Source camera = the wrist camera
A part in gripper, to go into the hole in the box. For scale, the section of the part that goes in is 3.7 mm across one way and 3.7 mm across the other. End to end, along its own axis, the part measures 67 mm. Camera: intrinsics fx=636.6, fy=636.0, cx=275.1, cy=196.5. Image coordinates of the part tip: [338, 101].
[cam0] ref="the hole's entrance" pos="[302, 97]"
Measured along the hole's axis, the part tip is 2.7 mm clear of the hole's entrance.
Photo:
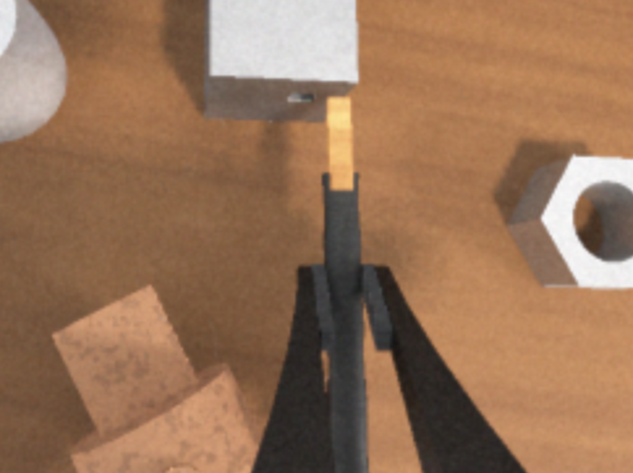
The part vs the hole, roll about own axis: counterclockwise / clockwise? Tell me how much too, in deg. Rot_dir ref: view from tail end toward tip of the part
Can't tell exactly from this view: somewhere between 15° clockwise and 41° counterclockwise. I'd look again from closer, or from another side.

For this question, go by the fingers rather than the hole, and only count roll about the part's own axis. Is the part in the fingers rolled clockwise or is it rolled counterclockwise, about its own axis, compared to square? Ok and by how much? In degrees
Hard to tell from this view: probably between 45° clockwise and 10° counterclockwise. A closer look or another angle would help.

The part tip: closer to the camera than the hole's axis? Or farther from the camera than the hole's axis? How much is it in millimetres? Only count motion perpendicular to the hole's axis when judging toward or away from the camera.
5.7 mm closer

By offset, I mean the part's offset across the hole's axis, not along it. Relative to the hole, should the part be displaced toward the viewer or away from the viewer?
Away from the viewer
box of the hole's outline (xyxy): [288, 93, 316, 101]
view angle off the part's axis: 71°
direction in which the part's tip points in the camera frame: [-0.01, -0.98, 0.18]
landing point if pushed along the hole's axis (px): [337, 86]
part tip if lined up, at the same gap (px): [302, 111]
